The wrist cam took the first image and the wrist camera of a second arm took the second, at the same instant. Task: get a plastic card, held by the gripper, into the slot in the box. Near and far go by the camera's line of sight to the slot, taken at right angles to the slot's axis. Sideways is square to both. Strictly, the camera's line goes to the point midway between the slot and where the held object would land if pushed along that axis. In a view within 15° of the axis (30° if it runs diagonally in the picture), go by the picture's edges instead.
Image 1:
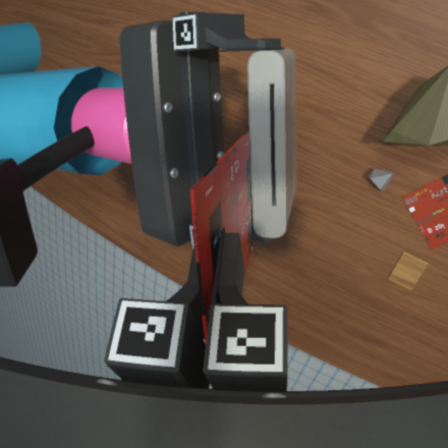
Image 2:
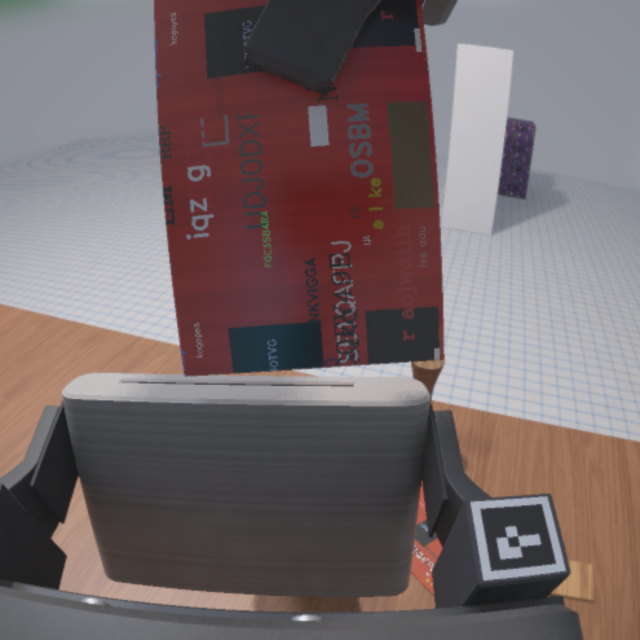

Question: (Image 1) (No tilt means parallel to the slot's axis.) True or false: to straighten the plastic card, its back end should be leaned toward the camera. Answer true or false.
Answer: false
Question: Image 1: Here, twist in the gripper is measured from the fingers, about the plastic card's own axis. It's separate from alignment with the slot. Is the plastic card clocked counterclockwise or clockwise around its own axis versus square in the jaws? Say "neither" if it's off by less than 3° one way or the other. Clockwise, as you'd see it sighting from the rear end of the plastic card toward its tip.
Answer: neither
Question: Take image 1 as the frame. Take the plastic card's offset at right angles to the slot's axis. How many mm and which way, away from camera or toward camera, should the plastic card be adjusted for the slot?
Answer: 21 mm toward the camera.
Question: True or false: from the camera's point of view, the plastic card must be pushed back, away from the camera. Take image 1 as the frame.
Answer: False
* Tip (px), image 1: (249, 193)
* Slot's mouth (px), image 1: (272, 147)
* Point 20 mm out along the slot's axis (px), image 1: (265, 161)
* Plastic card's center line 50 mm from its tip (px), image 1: (228, 239)
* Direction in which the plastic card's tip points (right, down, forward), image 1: [0.05, -0.27, 0.96]
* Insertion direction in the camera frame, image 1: [0.11, -0.34, 0.93]
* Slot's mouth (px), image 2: (233, 382)
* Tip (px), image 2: (312, 368)
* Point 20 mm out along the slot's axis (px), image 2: (229, 296)
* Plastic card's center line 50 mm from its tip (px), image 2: (293, 118)
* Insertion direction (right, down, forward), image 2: [-0.01, 0.95, 0.31]
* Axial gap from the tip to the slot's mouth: 7 mm
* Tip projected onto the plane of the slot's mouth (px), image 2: (312, 400)
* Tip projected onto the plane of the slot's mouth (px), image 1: (252, 187)
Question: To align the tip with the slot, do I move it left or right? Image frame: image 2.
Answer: Left
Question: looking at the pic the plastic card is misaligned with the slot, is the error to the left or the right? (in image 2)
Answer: to the right
